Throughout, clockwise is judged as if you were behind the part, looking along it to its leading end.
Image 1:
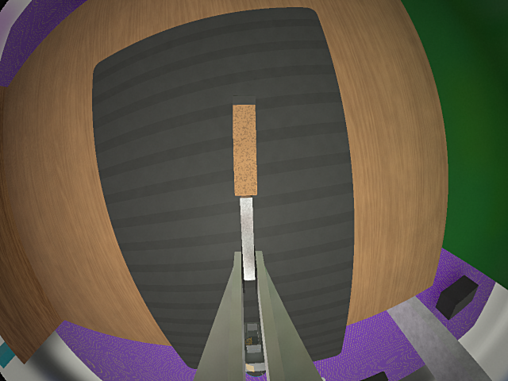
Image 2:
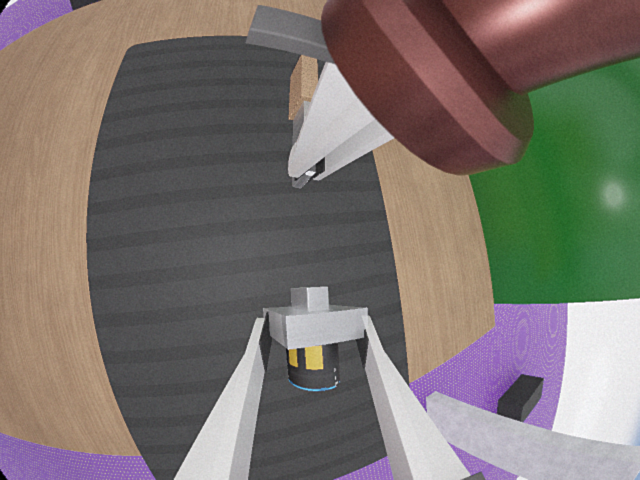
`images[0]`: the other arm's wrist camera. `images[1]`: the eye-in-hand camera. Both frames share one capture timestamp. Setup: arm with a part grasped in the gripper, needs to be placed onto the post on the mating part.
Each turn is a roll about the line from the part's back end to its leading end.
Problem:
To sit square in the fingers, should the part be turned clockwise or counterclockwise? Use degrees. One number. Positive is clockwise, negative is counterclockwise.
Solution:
-22.0
